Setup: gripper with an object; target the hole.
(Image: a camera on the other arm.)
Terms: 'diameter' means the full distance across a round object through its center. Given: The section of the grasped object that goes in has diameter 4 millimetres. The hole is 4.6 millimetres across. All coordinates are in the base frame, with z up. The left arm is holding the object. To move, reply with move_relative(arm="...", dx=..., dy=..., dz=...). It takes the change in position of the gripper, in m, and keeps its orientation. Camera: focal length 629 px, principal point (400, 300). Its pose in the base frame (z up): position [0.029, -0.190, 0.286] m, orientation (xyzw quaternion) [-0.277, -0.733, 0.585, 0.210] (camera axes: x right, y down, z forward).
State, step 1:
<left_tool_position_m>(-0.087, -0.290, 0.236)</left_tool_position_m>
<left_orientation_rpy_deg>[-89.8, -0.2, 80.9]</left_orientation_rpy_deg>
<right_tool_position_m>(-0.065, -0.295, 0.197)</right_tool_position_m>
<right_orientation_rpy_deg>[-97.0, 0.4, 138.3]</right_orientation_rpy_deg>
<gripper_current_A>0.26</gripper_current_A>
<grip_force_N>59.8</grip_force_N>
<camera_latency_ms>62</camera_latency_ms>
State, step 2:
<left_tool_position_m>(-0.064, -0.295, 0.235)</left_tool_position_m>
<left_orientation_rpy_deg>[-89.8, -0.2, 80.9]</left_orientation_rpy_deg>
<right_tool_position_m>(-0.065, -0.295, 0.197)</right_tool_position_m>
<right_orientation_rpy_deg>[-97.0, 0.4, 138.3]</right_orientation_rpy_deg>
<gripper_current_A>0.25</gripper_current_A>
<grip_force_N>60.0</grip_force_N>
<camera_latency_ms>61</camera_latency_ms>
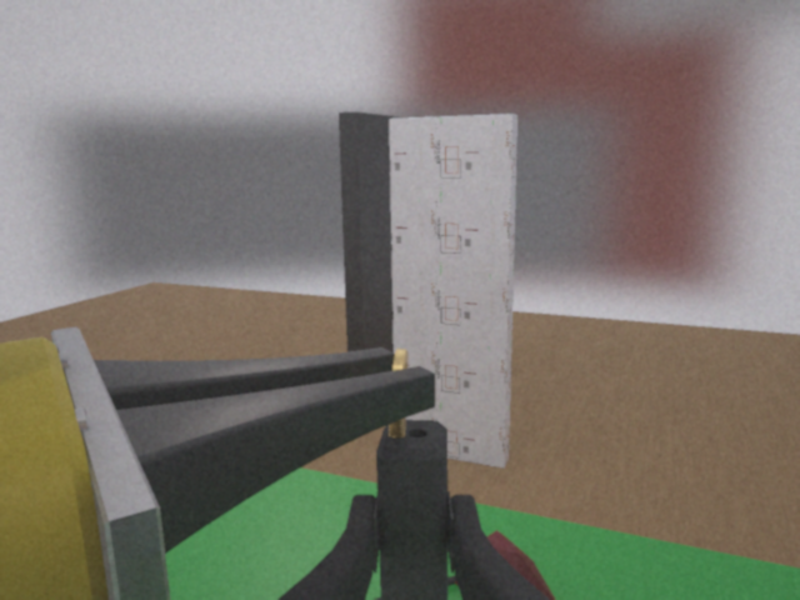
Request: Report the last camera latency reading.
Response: 61 ms
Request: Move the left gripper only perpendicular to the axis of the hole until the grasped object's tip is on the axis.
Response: move_relative(arm="left", dx=-0.005, dy=0.002, dz=0.000)
